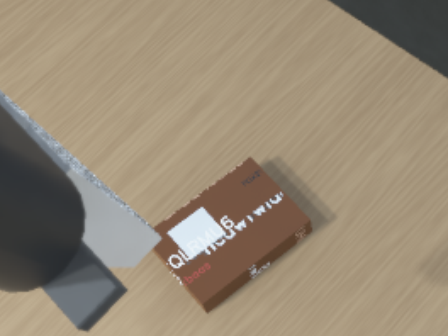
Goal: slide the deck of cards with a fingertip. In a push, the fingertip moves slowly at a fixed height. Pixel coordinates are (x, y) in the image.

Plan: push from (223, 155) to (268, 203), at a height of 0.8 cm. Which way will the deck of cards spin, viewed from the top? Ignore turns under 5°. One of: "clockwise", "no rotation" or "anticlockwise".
clockwise
